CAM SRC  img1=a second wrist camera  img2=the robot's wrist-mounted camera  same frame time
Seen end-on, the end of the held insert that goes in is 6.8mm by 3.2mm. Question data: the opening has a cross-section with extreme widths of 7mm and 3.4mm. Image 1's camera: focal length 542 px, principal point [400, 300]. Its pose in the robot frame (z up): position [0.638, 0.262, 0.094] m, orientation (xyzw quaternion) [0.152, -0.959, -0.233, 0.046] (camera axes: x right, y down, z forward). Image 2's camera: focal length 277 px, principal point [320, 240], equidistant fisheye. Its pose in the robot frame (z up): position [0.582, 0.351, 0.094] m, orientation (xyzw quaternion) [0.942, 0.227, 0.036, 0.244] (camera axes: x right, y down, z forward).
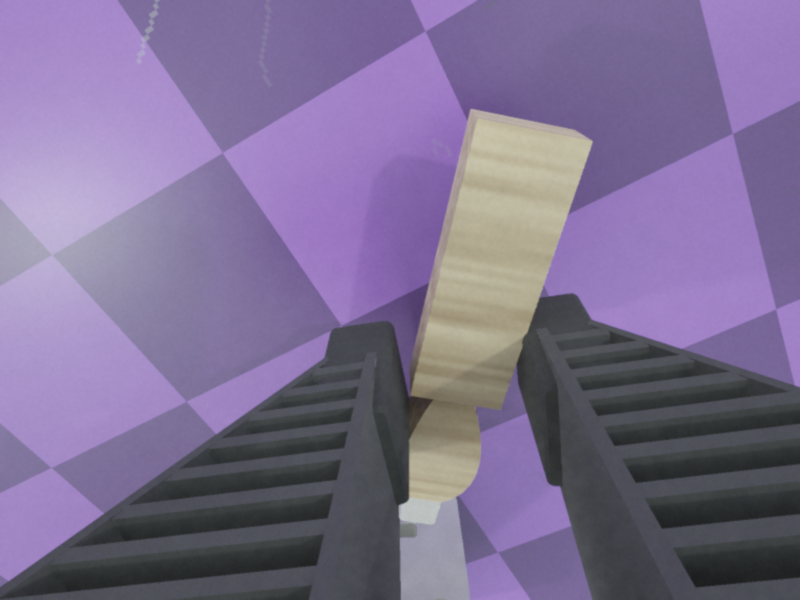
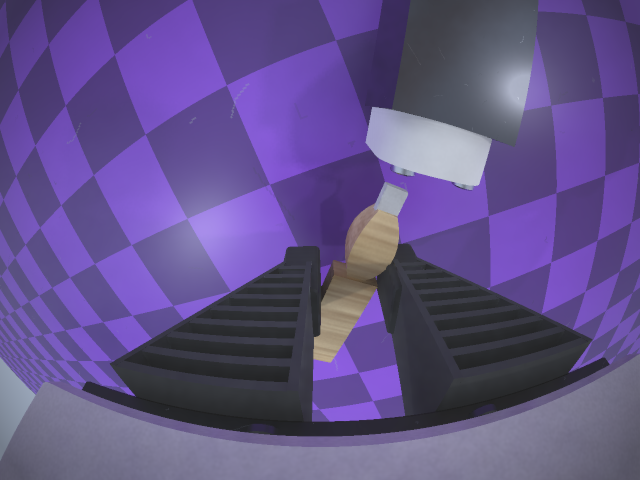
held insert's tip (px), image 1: [416, 515]
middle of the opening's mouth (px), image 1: [399, 529]
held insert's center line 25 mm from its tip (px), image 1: [446, 411]
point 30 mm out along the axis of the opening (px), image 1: [399, 412]
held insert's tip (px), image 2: [396, 187]
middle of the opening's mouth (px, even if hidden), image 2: [411, 155]
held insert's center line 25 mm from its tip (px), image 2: [361, 260]
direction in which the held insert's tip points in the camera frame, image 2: [0.32, -0.82, -0.47]
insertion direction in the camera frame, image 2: [0.14, -0.87, -0.48]
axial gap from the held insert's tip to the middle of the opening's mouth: 8.9 mm
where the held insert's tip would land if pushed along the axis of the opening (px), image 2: [404, 155]
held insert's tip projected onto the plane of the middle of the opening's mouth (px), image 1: [416, 548]
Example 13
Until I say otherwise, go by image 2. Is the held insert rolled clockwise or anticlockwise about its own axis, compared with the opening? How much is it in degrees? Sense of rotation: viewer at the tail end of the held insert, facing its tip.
2° clockwise
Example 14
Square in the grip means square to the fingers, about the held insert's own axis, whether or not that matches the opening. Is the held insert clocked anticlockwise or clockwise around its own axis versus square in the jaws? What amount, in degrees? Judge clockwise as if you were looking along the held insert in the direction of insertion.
0°
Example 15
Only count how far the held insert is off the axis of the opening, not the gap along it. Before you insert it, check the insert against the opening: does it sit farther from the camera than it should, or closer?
Closer
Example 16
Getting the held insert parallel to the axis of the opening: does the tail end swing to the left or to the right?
right
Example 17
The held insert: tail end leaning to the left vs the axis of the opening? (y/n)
yes
